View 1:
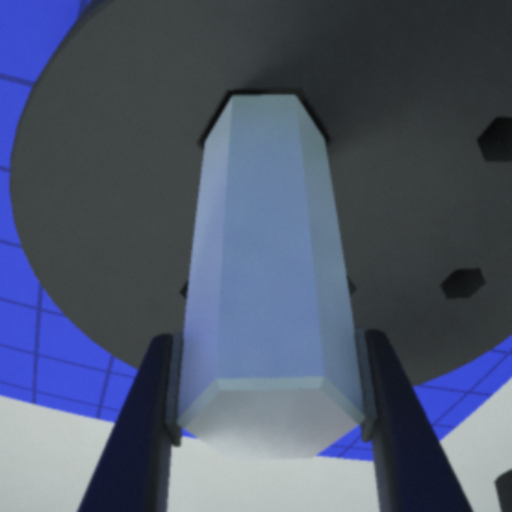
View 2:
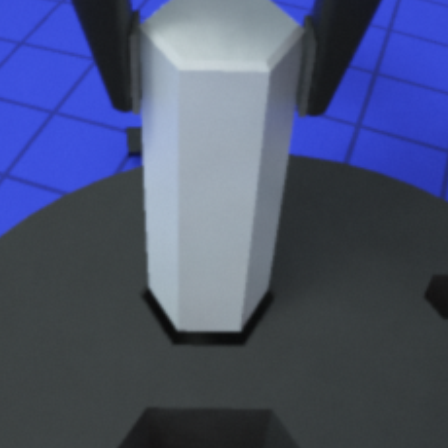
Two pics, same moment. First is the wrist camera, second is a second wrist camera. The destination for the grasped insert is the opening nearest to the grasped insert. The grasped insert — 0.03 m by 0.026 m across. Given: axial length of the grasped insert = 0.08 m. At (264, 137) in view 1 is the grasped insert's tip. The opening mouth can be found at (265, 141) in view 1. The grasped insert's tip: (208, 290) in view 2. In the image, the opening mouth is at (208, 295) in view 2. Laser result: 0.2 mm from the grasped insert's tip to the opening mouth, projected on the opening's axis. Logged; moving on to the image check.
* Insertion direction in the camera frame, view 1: [-0.02, -0.65, 0.76]
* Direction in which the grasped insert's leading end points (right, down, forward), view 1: [-0.02, -0.65, 0.76]

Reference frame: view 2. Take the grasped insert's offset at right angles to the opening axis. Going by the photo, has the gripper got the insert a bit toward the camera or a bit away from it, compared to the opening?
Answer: A bit away from the camera, 1.2 mm.

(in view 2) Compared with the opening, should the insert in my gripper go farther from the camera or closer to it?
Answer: It should go closer to the camera.
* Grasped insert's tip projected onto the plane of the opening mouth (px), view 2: (208, 291)

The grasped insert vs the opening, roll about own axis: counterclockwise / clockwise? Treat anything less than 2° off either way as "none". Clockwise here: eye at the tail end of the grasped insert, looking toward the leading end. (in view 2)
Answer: none

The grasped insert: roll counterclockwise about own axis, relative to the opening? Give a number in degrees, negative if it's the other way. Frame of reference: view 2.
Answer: 0
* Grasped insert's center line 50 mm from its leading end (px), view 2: (216, 144)
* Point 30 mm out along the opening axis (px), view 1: (266, 218)
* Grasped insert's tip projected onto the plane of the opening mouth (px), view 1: (264, 137)
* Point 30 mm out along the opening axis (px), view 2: (213, 215)

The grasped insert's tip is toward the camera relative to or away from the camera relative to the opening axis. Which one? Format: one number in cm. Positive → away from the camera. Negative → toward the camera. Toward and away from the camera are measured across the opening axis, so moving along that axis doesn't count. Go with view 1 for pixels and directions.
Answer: -0.12
